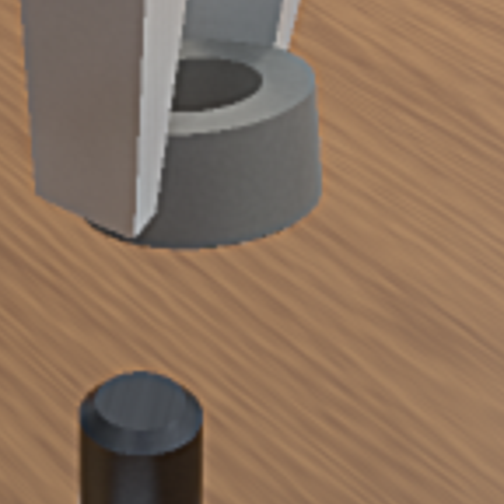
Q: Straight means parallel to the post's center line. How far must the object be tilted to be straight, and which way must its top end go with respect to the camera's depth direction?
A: 8.9 degrees, top end toward the camera
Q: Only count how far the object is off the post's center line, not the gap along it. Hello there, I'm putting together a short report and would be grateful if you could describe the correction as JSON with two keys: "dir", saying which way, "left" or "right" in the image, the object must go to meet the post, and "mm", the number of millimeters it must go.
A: {"dir": "left", "mm": 7}
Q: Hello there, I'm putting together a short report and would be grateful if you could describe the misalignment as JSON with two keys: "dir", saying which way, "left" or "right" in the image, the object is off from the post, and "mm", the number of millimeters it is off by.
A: {"dir": "right", "mm": 7}
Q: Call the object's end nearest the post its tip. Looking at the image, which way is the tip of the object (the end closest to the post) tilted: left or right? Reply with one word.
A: right
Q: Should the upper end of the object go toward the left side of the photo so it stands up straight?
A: No
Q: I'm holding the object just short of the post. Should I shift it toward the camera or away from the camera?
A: I should shift it away from the camera.
